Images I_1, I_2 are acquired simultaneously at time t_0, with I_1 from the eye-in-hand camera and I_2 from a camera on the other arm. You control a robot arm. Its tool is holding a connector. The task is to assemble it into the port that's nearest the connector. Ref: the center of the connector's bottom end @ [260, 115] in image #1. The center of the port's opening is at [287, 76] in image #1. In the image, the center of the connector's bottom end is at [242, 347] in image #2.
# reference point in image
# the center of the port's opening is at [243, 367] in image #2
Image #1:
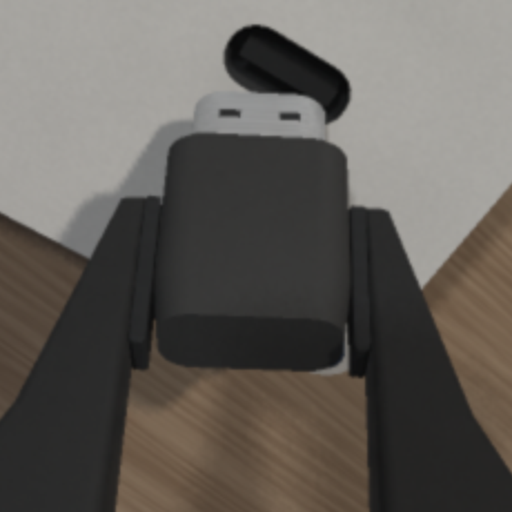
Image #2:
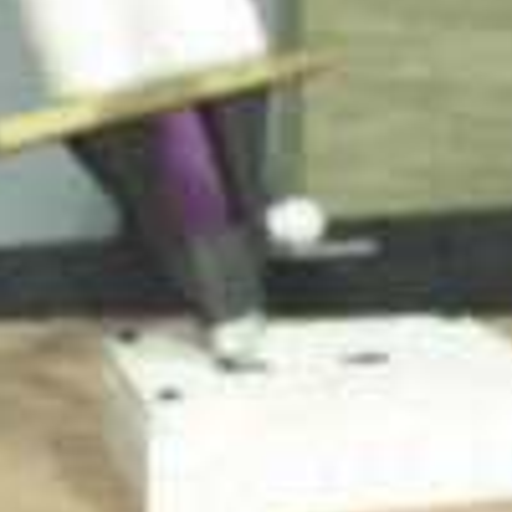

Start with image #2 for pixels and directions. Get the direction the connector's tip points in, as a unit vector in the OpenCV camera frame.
[0.29, 0.95, 0.11]

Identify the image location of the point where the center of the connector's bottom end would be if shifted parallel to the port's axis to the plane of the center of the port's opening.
[241, 362]

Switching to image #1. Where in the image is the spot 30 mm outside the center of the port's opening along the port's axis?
[245, 216]

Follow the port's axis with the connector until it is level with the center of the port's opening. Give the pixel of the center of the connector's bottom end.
[265, 100]

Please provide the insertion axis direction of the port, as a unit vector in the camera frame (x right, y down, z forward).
[0.10, -0.59, 0.80]

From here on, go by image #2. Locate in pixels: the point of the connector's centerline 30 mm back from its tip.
[208, 236]

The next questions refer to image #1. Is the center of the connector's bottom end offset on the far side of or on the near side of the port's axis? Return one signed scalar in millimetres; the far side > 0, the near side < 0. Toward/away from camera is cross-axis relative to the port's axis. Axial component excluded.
3.8

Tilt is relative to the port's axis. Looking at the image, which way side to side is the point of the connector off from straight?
Left

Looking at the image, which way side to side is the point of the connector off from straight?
Left

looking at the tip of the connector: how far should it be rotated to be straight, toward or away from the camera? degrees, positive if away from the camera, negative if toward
+15°

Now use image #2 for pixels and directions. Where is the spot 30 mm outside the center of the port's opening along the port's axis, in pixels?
[244, 252]

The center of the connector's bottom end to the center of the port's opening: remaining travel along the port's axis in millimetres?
4.0 mm

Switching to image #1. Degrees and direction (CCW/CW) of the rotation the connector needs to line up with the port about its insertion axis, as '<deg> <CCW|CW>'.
26 CW

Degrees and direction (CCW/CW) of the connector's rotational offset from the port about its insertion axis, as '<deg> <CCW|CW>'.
26 CCW

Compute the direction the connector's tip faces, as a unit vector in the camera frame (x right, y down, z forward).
[-0.01, -0.81, 0.59]

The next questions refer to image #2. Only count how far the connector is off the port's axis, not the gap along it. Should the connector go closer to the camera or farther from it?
Closer
